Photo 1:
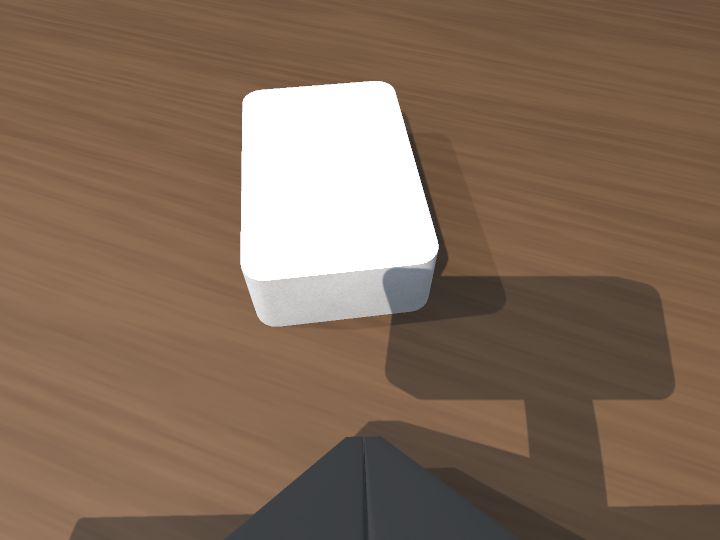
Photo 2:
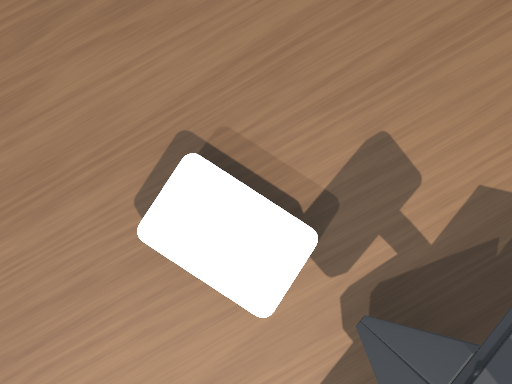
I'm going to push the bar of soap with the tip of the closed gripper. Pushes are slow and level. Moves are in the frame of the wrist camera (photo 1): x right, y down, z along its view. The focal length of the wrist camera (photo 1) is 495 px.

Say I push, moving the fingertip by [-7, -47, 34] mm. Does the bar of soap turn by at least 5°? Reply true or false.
false

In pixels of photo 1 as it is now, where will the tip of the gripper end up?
[338, 256]

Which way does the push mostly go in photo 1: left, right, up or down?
up

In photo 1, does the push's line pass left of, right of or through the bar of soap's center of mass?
Through it
